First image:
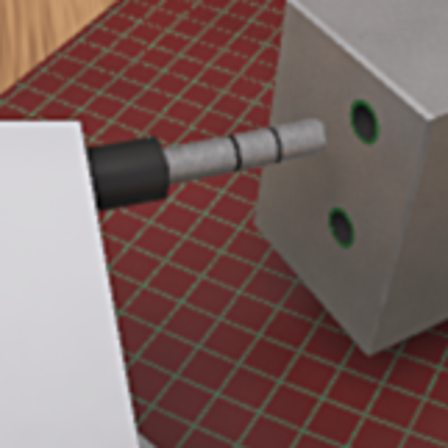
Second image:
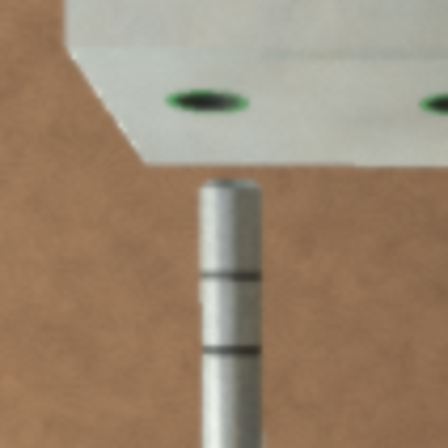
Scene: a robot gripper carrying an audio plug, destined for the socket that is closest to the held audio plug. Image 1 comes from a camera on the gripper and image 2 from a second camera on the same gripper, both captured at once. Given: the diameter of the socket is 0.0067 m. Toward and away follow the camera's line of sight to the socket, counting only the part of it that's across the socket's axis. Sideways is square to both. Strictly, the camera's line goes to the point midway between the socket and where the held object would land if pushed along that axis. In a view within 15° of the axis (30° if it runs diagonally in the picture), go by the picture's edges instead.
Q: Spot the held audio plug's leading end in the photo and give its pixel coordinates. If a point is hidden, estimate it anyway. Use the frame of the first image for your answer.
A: x=321, y=134
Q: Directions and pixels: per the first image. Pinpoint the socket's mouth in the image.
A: x=364, y=122
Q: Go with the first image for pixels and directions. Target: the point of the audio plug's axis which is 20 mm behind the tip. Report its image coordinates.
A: x=214, y=157
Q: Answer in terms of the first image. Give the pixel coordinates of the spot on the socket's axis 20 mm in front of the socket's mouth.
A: x=268, y=154
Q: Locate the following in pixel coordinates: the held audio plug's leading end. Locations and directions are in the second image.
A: x=231, y=179
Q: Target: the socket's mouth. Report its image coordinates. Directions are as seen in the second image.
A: x=207, y=101
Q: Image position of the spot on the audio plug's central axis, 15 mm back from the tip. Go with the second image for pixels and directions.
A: x=232, y=330
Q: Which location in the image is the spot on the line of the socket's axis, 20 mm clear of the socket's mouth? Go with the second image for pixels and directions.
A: x=205, y=305
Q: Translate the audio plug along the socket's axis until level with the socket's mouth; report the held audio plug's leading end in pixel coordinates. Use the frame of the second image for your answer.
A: x=231, y=108
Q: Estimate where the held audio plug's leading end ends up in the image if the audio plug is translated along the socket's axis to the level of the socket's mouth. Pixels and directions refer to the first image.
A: x=353, y=123
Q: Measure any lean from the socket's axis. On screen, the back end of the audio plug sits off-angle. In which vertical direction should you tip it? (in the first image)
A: Down
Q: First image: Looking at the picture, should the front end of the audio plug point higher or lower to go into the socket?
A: higher
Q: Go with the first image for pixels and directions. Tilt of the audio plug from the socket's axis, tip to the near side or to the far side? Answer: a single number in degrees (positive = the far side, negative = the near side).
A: -6
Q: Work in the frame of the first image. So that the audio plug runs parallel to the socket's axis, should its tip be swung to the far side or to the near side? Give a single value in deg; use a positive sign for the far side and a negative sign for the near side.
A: 6
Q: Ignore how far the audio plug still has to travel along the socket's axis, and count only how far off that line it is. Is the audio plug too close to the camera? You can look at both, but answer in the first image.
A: No.
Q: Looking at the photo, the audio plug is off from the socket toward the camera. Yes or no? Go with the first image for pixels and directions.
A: No
